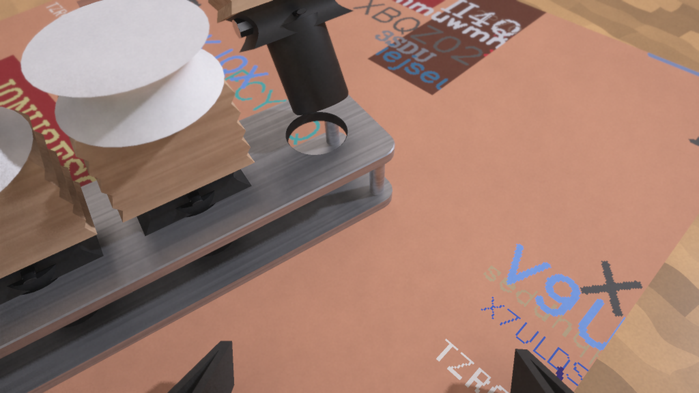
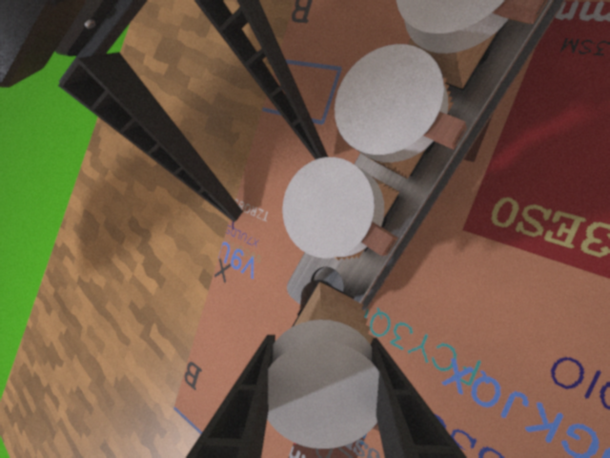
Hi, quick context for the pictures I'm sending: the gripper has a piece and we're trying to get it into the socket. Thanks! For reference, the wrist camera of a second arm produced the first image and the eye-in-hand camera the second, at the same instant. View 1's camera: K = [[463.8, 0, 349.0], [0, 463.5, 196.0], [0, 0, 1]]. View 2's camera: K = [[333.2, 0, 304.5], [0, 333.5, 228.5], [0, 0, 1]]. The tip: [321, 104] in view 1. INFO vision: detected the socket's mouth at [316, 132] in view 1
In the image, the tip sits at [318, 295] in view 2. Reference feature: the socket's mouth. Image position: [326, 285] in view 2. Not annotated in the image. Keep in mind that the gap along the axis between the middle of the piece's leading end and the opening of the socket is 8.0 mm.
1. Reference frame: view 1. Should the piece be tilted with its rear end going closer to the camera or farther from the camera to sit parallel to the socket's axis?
Closer
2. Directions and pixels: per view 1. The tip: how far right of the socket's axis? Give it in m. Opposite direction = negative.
0.002
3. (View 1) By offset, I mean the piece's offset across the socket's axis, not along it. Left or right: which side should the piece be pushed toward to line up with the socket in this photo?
left
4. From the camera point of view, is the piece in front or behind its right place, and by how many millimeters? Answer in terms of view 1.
Behind, 3 mm
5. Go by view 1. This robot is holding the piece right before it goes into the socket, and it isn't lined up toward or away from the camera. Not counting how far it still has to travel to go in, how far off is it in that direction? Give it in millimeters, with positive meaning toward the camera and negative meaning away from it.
-3 mm
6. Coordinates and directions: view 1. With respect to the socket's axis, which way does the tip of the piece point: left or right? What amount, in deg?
Right, 13.8°
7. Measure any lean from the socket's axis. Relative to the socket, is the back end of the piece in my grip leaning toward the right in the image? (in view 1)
No
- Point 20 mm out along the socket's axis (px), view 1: [310, 79]
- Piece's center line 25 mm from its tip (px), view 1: [290, 20]
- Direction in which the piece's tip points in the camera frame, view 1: [0.32, 0.87, 0.38]
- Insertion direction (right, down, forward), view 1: [0.04, 0.63, 0.78]
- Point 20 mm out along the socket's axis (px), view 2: [307, 290]
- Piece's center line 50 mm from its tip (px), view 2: [321, 357]
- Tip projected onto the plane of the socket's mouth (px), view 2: [325, 293]
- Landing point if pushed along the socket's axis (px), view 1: [323, 124]
